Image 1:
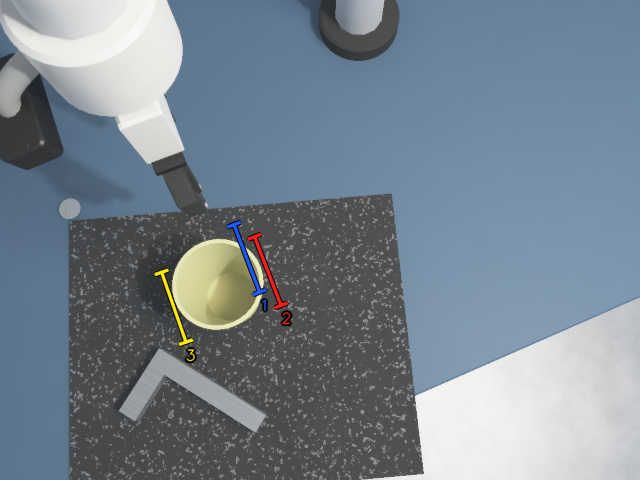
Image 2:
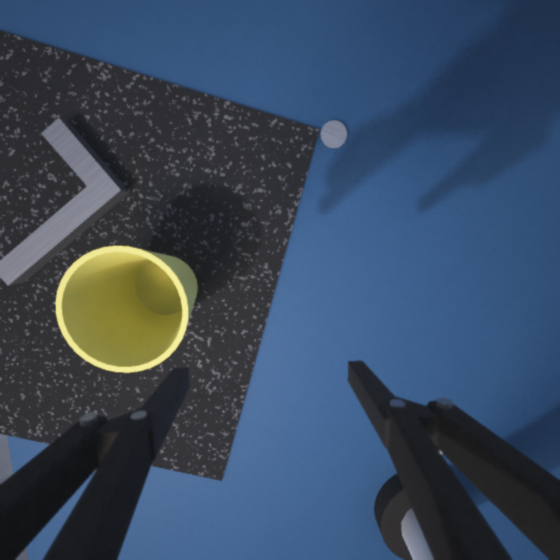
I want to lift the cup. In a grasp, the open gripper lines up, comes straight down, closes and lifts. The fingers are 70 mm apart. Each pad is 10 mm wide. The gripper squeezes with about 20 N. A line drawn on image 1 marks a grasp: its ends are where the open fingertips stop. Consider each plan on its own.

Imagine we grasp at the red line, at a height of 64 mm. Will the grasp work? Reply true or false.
false

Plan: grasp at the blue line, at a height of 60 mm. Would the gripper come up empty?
Yes
